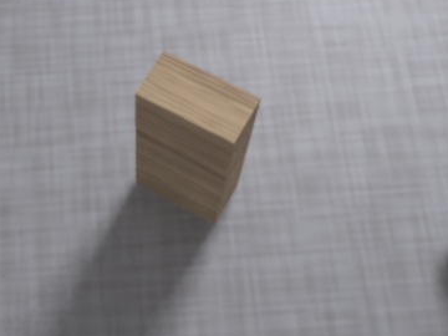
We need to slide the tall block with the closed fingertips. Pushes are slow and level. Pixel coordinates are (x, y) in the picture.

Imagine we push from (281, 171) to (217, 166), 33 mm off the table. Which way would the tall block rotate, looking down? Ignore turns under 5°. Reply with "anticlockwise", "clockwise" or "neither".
neither
